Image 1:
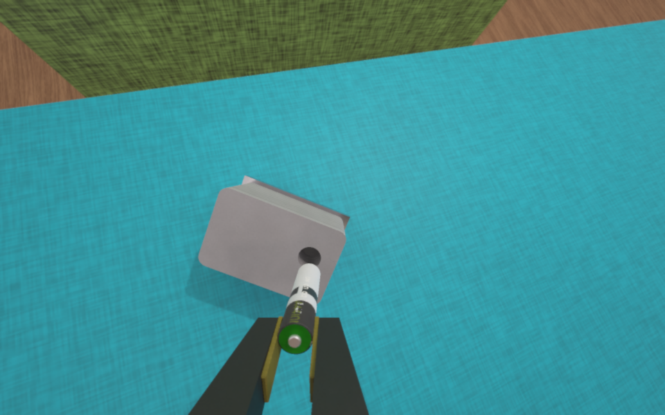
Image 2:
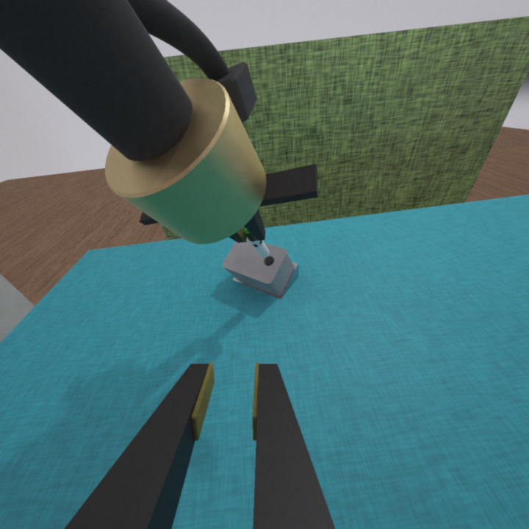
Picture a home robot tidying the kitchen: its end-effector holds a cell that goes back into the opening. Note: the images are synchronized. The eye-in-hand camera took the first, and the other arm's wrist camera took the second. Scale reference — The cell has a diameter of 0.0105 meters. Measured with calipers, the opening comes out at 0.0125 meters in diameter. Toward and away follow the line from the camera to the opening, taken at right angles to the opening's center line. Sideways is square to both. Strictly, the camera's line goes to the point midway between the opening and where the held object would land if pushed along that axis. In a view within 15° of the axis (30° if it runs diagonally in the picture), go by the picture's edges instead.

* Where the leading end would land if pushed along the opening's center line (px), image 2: (270, 261)
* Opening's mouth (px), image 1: (309, 258)

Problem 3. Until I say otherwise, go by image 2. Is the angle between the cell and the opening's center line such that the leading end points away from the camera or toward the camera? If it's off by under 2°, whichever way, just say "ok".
ok
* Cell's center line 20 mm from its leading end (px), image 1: (304, 296)
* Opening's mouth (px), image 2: (268, 260)

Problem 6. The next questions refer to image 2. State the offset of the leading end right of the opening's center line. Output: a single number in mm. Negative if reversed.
0.9
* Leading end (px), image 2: (264, 253)
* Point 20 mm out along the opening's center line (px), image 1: (305, 274)
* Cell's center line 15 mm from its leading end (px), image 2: (259, 246)
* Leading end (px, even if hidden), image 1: (309, 273)
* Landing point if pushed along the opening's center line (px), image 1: (312, 259)
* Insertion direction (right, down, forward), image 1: [0.00, -0.17, 0.99]
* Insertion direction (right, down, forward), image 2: [0.33, 0.45, 0.83]
